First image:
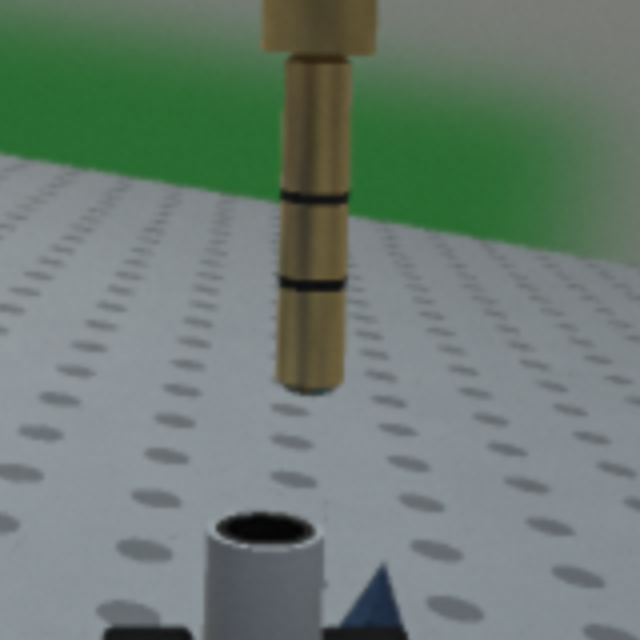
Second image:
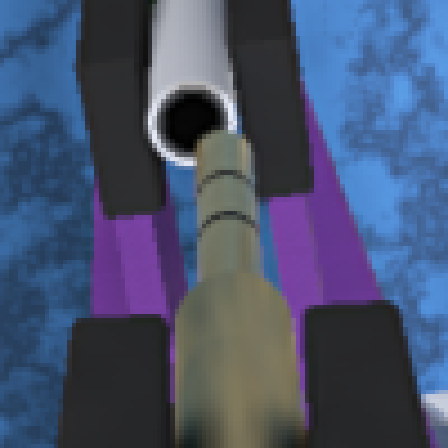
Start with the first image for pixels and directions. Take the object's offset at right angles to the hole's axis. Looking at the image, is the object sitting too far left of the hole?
No

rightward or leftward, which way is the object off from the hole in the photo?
rightward

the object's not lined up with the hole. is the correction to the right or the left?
to the left

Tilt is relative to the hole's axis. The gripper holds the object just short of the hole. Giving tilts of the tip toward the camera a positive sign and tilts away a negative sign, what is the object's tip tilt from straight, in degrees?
-2°

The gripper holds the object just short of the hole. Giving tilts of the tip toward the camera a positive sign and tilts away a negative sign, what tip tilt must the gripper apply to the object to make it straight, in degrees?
+2°

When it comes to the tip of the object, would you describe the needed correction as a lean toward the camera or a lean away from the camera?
Toward

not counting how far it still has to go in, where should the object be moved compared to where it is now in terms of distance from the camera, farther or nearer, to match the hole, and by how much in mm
nearer, 2 mm

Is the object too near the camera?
No

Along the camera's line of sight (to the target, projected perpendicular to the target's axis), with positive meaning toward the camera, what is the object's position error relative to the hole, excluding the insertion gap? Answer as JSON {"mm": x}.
{"mm": -2}
